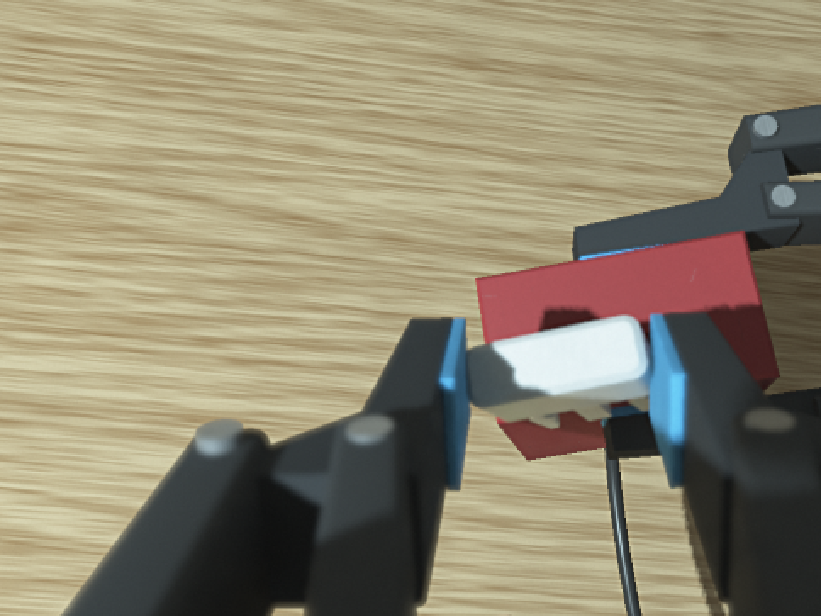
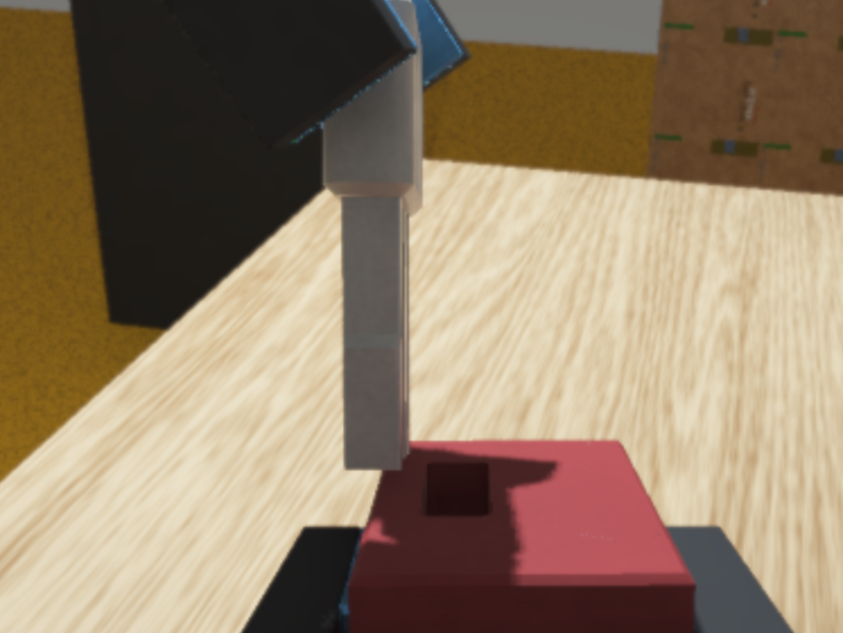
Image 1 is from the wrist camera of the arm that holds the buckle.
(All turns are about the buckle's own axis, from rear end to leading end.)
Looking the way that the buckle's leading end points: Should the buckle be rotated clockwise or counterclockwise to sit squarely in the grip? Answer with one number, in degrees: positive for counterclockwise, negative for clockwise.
-8
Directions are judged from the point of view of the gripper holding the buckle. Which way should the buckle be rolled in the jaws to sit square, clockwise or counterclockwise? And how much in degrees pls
clockwise, 8°
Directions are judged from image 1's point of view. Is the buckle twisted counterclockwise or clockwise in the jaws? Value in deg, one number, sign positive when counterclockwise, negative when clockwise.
8
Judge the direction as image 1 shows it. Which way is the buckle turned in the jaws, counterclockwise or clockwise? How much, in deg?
counterclockwise, 8°
